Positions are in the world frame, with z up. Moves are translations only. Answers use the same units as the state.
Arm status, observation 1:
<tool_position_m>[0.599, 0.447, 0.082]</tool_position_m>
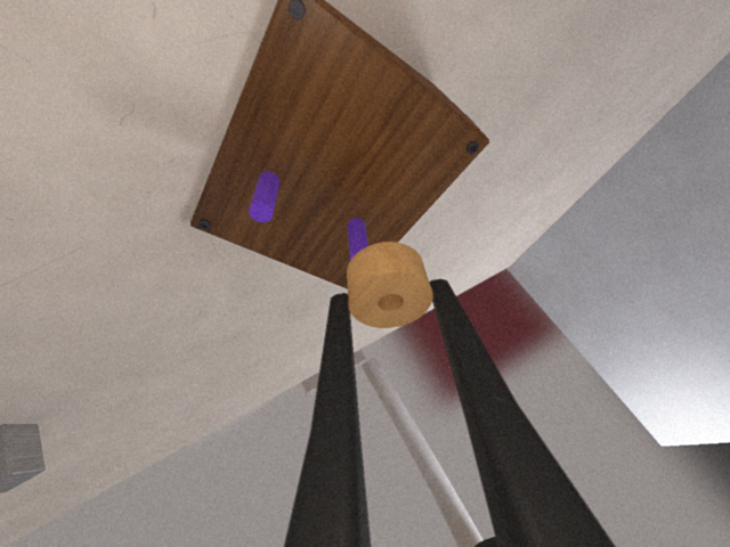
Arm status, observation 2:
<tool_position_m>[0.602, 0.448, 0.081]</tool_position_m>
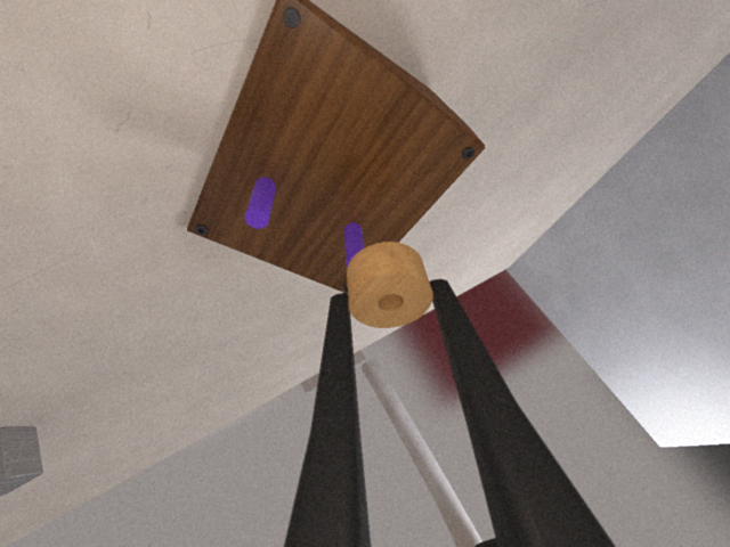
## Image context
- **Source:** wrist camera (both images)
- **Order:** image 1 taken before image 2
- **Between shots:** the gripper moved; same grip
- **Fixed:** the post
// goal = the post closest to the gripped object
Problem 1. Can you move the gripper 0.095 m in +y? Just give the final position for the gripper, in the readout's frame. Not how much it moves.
[0.602, 0.543, 0.081]

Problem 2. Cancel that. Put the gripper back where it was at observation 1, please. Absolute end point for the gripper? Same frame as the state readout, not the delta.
[0.599, 0.447, 0.082]
